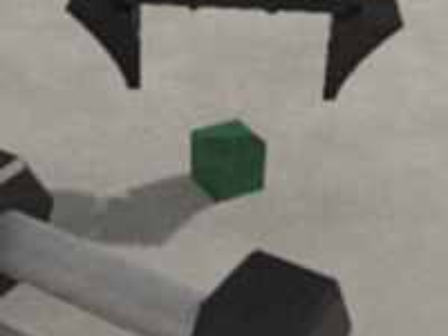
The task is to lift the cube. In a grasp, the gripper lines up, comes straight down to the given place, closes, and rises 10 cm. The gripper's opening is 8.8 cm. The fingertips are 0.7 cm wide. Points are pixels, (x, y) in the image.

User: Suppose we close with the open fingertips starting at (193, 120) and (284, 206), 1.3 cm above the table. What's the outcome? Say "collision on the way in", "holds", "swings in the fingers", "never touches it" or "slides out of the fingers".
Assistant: holds
